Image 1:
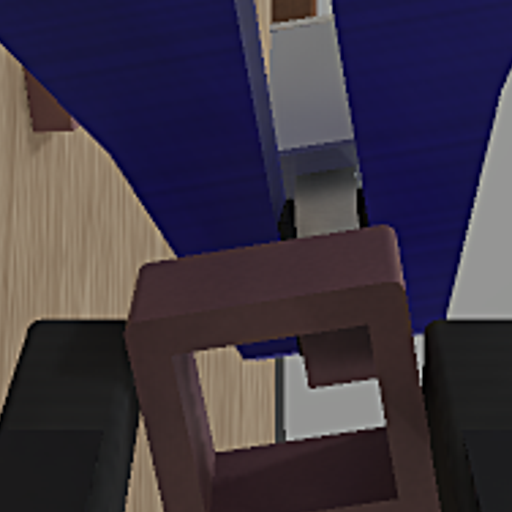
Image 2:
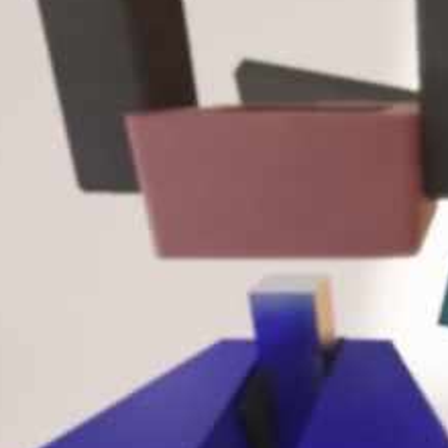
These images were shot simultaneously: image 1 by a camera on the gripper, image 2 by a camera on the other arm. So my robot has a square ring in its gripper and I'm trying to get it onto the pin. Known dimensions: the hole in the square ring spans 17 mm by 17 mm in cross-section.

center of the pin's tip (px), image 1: (339, 350)
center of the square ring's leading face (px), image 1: (286, 359)
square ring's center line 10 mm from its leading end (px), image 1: (286, 415)
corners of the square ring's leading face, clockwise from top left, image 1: (135, 263), (393, 221), (432, 452), (185, 490)
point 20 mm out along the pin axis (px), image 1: (346, 461)
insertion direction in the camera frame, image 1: [0.01, -0.27, 0.96]
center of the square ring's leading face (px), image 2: (318, 231)
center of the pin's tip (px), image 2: (290, 282)
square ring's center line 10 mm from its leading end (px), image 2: (307, 131)
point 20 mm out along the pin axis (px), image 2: (266, 94)
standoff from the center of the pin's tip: 6.6 mm
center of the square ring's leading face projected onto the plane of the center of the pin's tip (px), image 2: (324, 291)
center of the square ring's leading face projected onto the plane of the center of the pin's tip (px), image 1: (287, 327)
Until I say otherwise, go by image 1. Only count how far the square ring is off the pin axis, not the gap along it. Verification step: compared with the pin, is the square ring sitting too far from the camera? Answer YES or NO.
NO
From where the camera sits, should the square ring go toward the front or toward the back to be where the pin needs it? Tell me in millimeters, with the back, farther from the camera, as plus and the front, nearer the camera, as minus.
+2.6 mm
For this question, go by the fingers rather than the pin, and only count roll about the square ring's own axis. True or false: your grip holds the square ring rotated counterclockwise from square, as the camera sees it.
True
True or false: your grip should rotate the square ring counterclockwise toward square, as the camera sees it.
False
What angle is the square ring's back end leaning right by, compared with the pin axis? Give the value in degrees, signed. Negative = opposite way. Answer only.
0.2
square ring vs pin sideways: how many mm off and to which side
5.1 mm, left
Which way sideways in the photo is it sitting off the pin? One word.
left
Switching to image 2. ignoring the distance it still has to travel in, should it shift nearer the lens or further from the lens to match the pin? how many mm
further from the lens, 4.5 mm
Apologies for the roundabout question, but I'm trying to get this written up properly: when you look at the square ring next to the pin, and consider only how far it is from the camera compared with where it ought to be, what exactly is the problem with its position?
It's too close to the camera
